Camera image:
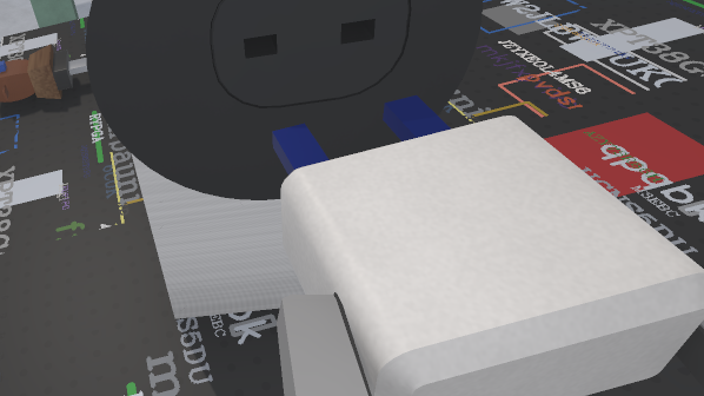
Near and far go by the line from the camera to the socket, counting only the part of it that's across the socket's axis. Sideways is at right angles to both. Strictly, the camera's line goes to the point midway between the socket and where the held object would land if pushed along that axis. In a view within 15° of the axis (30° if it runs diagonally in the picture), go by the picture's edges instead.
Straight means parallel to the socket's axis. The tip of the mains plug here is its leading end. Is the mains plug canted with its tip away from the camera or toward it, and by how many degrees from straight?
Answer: Tip toward the camera, 5°

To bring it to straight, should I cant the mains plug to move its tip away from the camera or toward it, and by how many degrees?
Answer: Tip away from the camera, 5°

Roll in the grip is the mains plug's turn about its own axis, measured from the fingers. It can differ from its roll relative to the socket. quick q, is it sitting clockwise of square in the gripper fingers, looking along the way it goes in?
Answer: no

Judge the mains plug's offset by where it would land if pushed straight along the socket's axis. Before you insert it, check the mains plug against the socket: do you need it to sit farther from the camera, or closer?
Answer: Closer

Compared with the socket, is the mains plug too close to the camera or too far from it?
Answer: Too far

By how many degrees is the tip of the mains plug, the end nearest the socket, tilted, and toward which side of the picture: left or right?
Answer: 9° to the left

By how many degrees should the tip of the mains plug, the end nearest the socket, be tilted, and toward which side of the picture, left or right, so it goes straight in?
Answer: 9° to the right

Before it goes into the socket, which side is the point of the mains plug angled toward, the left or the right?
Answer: It's angled toward the left.
